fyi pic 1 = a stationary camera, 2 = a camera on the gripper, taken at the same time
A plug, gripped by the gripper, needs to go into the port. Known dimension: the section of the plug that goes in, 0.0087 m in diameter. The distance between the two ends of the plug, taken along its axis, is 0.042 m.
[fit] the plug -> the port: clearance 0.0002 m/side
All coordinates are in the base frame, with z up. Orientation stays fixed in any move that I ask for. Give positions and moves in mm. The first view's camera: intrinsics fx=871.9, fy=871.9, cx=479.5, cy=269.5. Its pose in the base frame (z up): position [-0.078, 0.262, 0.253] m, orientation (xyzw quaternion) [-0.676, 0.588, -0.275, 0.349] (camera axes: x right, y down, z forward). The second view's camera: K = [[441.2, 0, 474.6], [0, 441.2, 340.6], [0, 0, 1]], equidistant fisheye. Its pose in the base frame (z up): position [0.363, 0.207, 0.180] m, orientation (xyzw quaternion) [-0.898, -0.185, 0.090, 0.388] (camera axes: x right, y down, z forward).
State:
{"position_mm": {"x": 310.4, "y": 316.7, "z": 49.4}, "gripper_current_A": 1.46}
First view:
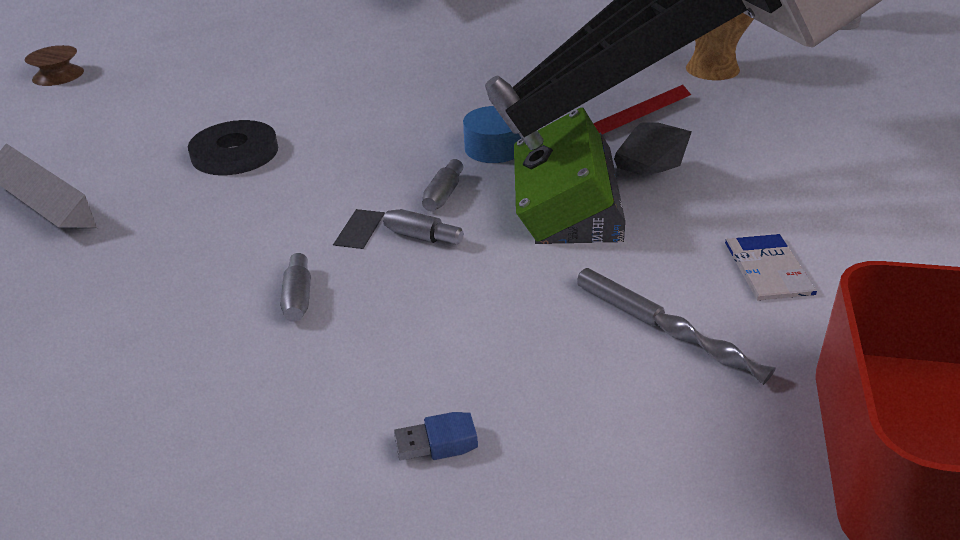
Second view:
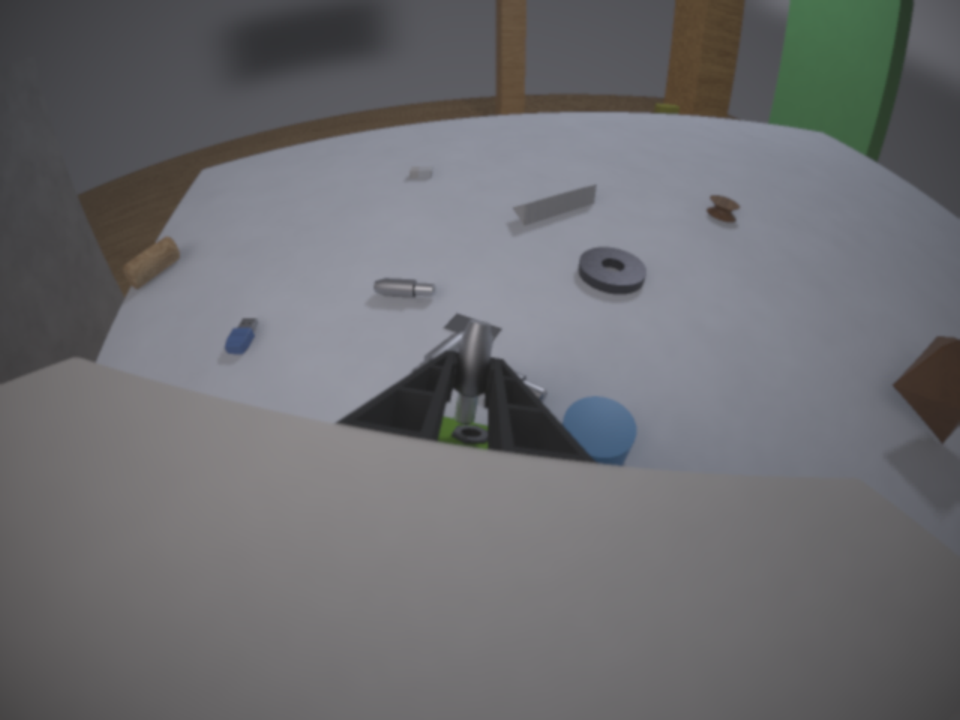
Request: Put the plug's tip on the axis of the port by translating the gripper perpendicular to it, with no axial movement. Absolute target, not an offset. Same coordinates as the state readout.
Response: {"x": 312.7, "y": 320.6, "z": 47.4}
